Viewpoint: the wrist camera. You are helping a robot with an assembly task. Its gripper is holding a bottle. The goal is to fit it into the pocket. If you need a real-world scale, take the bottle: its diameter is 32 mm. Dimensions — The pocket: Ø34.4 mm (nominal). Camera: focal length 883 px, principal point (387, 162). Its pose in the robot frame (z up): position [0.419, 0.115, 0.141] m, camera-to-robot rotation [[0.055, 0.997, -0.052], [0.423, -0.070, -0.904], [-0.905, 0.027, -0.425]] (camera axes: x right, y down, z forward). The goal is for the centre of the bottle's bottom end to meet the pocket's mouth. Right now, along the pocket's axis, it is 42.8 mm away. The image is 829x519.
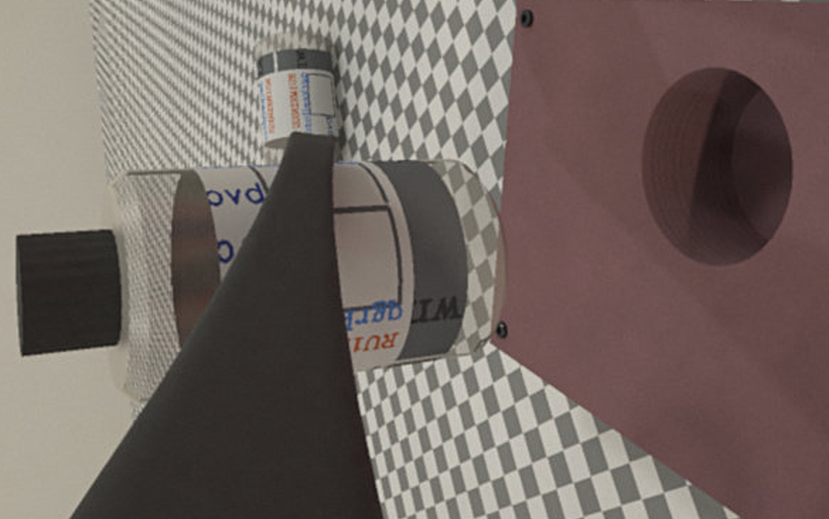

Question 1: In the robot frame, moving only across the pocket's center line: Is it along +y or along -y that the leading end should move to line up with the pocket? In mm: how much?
+y, 13 mm

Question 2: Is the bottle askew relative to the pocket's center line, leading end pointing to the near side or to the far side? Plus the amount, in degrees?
0°

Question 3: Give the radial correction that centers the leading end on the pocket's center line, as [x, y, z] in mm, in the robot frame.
[-12.5, 12.6, 0.0]

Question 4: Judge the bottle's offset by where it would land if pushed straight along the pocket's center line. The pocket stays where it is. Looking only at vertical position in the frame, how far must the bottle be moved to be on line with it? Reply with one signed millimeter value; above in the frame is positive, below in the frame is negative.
+12 mm

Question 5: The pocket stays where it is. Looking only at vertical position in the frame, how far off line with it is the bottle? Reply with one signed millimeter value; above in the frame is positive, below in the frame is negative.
-12 mm

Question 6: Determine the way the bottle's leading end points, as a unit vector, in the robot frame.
[-0.01, 0.00, -1.00]

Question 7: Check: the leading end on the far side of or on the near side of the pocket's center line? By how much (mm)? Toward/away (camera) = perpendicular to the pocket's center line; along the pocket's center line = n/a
far side, 13 mm

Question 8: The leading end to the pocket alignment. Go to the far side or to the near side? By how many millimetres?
near side, 13 mm

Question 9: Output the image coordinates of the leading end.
(462, 255)

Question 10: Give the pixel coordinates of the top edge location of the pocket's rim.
(700, 68)

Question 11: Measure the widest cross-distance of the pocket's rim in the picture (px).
199 px

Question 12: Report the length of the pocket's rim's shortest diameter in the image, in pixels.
150 px

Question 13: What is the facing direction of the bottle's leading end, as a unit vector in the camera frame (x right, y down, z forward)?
[0.90, -0.03, 0.43]

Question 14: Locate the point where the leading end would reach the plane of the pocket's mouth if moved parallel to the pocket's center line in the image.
(663, 239)

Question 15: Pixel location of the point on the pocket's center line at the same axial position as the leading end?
(498, 175)
